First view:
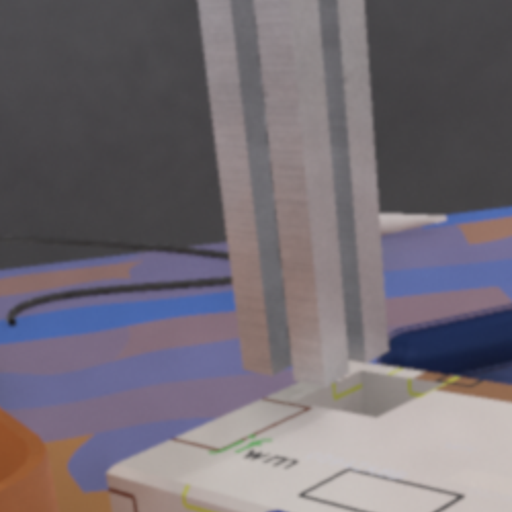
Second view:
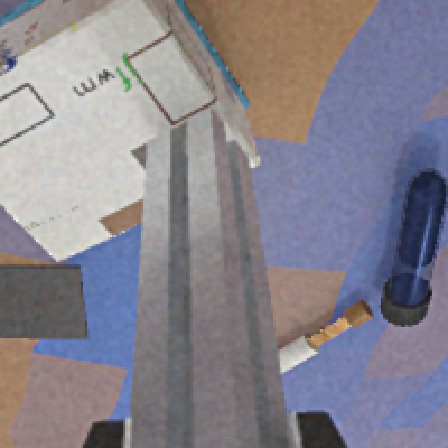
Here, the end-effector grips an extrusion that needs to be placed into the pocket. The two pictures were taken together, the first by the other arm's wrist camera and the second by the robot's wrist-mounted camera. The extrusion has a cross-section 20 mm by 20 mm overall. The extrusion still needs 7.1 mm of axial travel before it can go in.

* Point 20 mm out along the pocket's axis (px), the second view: x=186, y=204
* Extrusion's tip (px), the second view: x=198, y=149
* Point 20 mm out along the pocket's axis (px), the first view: x=359, y=292
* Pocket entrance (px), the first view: x=368, y=392
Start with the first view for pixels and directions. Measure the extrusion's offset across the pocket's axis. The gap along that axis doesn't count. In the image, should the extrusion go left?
No
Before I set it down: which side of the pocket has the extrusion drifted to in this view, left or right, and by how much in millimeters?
Left, 9 millimeters
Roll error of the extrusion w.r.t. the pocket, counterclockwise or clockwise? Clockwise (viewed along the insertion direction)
Counterclockwise
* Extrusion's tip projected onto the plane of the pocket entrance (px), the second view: x=195, y=134
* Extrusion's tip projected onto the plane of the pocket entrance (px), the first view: x=319, y=394
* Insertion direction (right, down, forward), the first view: [0.13, 0.93, 0.33]
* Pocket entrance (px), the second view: x=179, y=159
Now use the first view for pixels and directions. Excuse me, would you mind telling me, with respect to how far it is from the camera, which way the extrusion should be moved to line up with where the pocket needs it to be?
Nearer the camera
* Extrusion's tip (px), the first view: x=316, y=360
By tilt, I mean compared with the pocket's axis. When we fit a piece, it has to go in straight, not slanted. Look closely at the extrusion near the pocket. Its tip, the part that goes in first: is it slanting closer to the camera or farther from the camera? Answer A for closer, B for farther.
B
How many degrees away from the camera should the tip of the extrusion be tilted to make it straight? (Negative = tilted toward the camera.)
-4°
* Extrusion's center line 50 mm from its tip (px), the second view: x=205, y=282
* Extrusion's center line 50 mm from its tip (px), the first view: x=290, y=97
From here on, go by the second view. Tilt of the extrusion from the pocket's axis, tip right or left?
Right
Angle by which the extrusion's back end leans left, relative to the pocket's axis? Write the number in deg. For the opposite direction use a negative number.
+4
